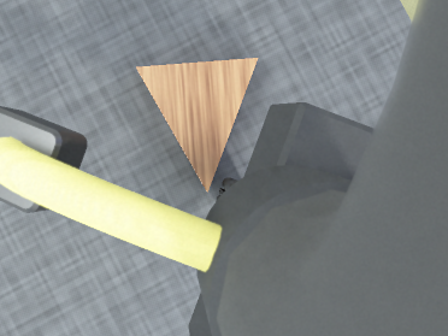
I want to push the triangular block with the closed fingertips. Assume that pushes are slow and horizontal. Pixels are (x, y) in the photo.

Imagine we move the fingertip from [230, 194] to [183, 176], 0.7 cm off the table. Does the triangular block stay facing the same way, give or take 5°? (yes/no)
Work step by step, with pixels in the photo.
In the photo, it goes mostly left.
The center of mass is at [198, 105].
The push's line passes below the center of mass.
Pushing left, below the center of mass, turns it clockwise.
Answer: no
